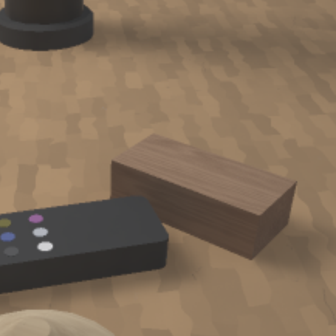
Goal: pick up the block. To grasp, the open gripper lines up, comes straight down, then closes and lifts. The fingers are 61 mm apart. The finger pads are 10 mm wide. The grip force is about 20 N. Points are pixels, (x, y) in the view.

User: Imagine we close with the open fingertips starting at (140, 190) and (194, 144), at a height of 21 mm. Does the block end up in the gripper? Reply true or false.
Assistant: true
